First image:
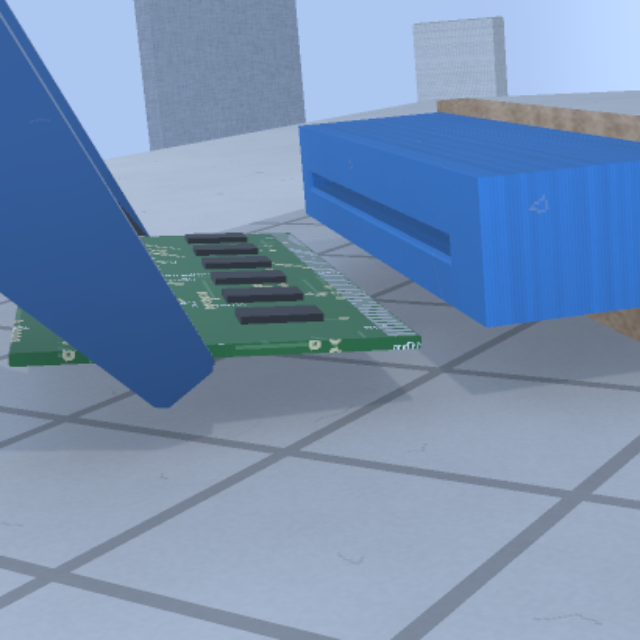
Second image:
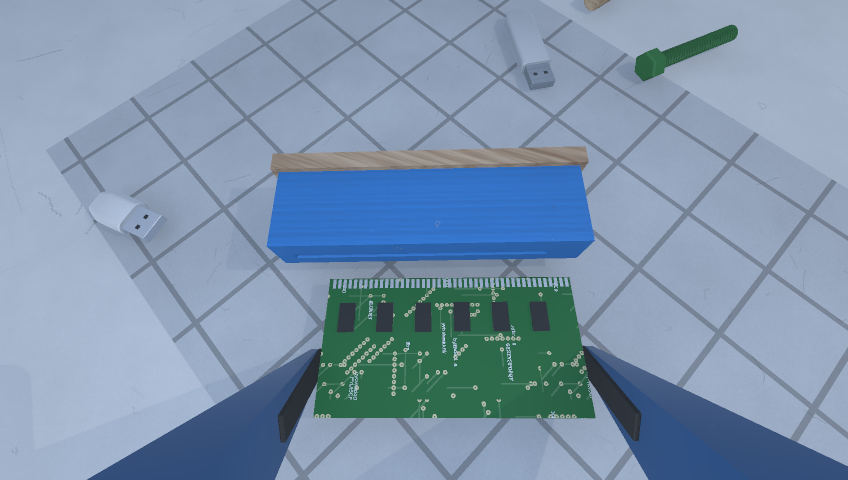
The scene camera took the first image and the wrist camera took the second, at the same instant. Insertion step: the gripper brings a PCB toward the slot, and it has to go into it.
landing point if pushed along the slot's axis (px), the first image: (384, 272)
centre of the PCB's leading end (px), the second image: (448, 278)
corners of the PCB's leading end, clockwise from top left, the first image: (293, 234), (416, 331), (416, 344), (293, 242)
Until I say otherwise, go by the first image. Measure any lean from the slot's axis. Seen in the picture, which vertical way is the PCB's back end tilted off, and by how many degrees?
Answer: Up, 5°
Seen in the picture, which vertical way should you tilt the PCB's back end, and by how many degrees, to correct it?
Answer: Down, 5°
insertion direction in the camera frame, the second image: [-0.01, -0.93, 0.37]
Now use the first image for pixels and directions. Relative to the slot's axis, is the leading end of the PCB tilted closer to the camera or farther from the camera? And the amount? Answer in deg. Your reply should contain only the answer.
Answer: 0 deg
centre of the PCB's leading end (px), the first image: (341, 277)
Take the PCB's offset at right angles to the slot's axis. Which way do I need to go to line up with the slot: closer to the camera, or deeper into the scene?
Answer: Deeper into the scene.
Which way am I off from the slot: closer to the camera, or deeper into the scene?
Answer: Closer to the camera.
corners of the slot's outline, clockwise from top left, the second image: (298, 255), (543, 250), (541, 253), (301, 257)
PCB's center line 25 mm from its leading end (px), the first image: (181, 283)
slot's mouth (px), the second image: (420, 254)
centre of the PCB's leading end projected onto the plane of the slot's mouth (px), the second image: (448, 261)
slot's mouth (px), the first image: (364, 207)
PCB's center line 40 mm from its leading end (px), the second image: (452, 390)
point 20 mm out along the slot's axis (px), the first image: (243, 220)
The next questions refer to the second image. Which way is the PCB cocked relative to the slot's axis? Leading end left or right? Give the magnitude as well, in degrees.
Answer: 0 deg
